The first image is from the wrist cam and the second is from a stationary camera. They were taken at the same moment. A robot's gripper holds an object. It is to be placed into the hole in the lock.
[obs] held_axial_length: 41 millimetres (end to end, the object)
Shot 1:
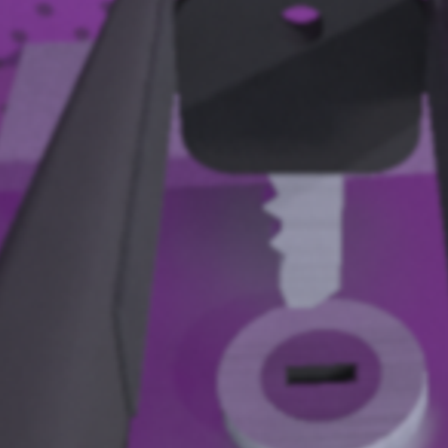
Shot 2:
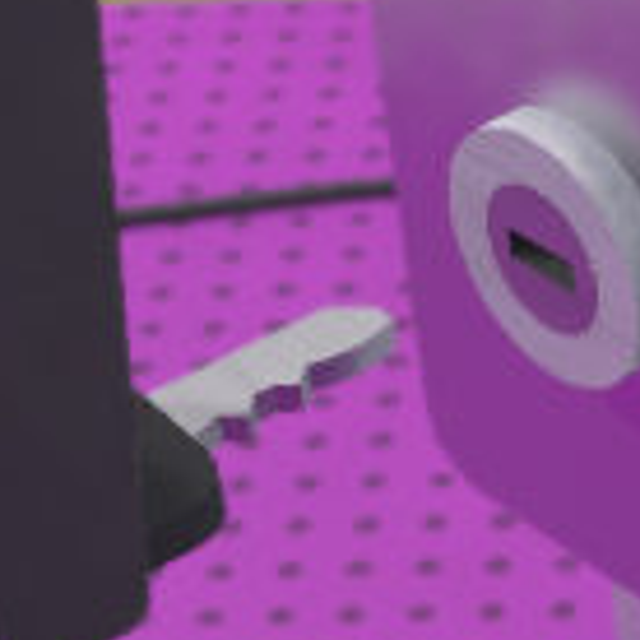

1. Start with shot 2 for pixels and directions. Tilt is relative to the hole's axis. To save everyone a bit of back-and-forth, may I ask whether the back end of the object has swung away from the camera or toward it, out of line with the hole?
Away
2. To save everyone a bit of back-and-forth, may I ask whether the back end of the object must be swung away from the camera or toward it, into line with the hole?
Toward
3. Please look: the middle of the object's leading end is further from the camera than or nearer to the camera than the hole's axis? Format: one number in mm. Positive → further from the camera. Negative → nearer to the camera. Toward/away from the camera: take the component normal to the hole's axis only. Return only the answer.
-2.2
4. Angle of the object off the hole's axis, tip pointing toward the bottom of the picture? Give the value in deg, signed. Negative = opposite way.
+2
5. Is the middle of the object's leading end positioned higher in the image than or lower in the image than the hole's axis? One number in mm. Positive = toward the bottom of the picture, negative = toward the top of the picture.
-1.3
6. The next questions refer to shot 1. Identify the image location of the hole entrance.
[321, 374]
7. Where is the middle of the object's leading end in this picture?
[300, 298]
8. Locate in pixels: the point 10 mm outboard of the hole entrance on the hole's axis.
[313, 319]
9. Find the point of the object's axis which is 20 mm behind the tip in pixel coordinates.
[300, 156]
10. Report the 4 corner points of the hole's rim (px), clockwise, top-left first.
[285, 366], [357, 362], [357, 382], [284, 386]
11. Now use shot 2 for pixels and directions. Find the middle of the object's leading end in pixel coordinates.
[386, 327]
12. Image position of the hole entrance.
[541, 260]
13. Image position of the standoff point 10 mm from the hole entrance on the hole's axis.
[446, 313]
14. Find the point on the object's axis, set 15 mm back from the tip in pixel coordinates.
[220, 410]
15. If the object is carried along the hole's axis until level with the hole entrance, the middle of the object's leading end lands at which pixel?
[545, 238]
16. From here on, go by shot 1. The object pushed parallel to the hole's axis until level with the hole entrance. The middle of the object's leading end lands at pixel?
[314, 391]
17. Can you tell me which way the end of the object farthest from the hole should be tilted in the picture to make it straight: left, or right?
Left
